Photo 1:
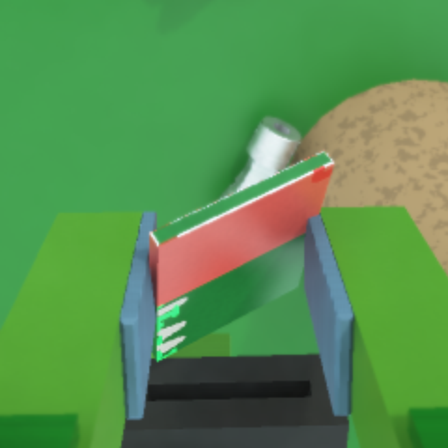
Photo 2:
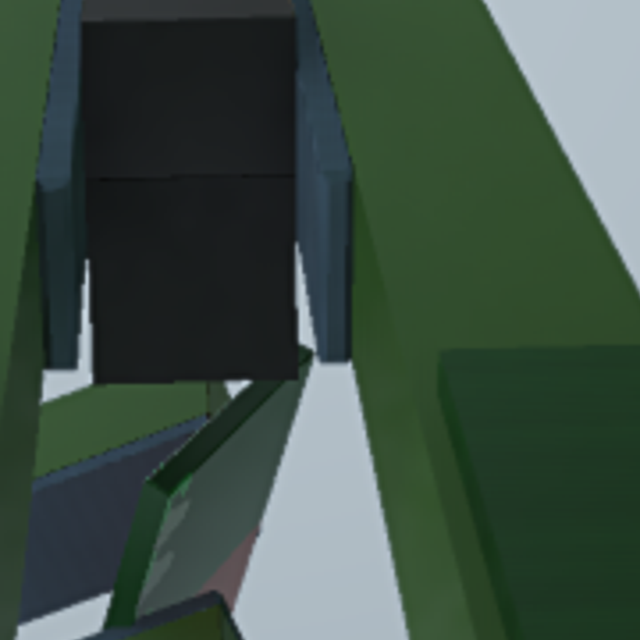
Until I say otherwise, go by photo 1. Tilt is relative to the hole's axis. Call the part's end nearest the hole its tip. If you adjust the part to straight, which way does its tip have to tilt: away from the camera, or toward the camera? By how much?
Toward the camera, 15 degrees
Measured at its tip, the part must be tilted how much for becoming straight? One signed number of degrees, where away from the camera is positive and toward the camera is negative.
-15°
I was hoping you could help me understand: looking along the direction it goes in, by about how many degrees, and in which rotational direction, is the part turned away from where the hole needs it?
31° counterclockwise
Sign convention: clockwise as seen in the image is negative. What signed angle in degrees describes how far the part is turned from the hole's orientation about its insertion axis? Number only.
31
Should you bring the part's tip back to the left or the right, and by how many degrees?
The right, 5°
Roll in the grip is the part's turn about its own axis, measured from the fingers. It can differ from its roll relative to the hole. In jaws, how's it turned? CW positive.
-30°
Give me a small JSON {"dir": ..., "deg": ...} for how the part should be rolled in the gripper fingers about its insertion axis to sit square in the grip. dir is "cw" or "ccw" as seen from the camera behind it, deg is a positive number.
{"dir": "cw", "deg": 30}
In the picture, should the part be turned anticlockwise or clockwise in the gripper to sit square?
clockwise
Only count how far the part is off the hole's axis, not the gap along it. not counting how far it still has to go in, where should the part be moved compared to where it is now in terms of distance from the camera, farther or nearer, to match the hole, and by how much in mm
nearer, 3.4 mm
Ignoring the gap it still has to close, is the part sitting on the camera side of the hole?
No
